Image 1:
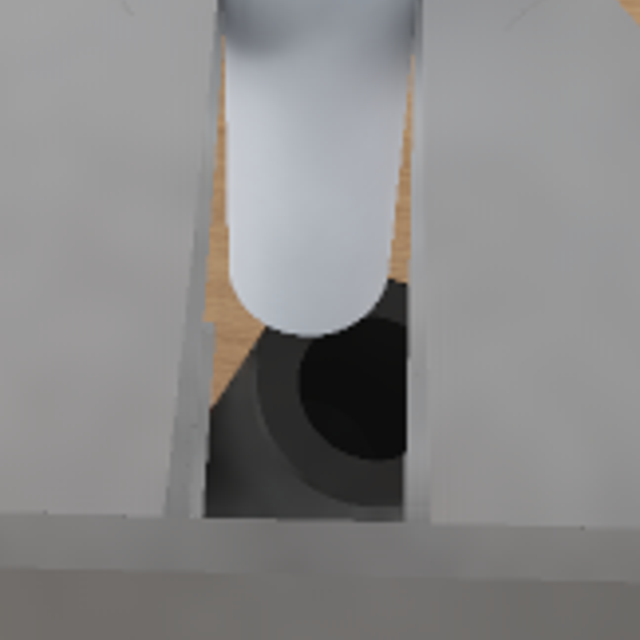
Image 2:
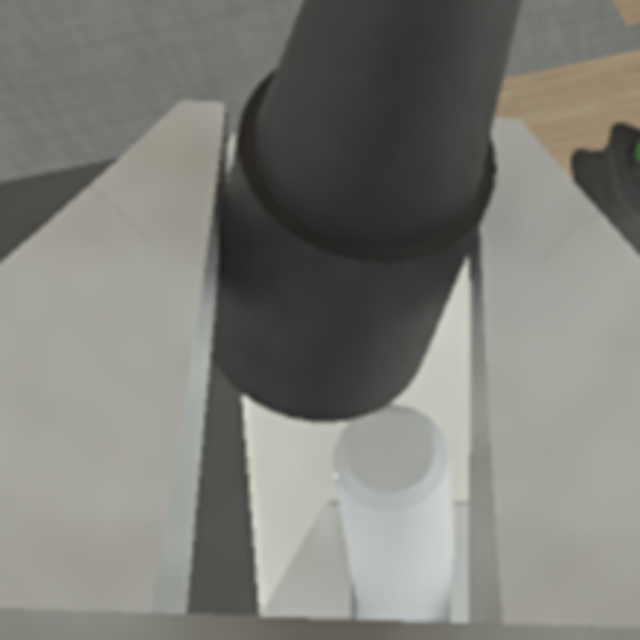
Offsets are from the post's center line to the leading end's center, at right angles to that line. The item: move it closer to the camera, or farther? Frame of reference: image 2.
Closer
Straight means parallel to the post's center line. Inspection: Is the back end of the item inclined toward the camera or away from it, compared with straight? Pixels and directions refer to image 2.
The back end is inclined 2° away from the camera.
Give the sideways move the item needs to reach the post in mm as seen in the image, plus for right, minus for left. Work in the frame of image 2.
+3.9 mm
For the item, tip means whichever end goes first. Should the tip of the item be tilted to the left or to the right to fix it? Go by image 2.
The tip should be tilted to the right.
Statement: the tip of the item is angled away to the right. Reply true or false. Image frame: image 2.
false
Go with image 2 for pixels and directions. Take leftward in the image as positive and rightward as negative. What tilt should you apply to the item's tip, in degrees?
-13°
